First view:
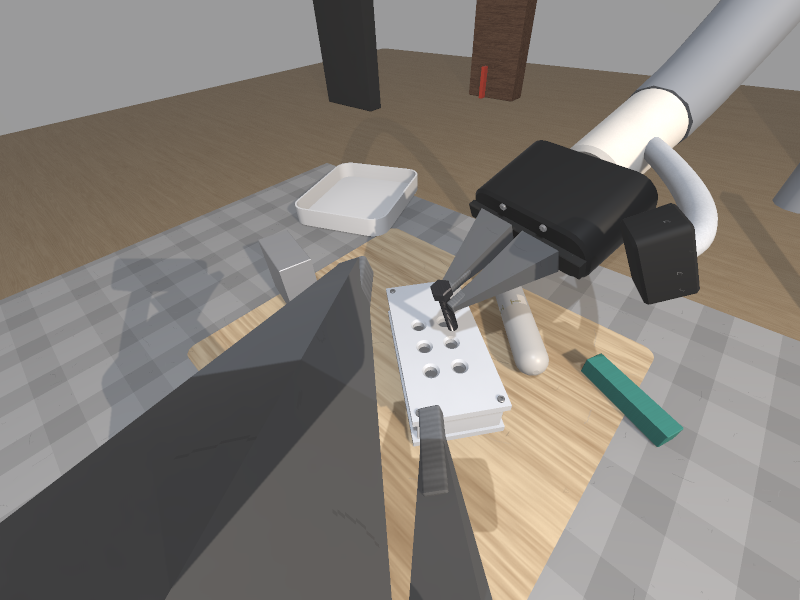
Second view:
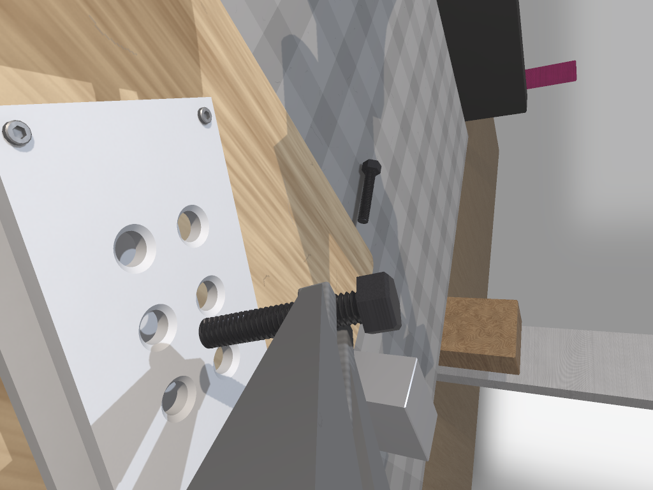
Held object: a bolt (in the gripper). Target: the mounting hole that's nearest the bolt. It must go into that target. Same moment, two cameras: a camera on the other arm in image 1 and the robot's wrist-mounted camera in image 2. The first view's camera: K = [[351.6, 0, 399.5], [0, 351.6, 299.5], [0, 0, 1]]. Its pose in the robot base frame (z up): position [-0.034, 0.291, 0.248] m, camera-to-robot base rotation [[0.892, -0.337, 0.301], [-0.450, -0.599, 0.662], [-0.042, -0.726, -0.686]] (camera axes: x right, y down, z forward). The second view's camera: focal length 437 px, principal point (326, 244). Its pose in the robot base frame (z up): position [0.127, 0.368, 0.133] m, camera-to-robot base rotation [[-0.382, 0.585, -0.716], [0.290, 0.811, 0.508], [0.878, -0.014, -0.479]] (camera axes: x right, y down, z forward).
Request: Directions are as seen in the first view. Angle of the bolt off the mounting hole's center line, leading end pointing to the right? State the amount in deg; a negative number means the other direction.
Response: 12
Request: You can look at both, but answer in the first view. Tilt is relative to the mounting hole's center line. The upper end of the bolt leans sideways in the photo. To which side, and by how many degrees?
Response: Left, 12°
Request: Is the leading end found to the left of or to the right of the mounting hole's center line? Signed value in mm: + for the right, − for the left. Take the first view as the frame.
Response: 0
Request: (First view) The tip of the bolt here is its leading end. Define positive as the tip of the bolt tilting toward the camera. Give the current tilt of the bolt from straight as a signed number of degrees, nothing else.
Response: -12
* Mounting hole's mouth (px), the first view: (451, 342)
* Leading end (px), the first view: (452, 326)
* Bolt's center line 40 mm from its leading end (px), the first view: (442, 294)
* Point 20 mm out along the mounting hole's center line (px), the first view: (452, 324)
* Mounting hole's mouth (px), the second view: (158, 327)
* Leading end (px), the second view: (206, 333)
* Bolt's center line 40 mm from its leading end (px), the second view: (357, 307)
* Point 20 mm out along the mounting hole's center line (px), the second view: (214, 333)
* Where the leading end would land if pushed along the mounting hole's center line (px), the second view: (158, 328)
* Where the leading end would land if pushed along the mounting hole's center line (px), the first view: (451, 342)
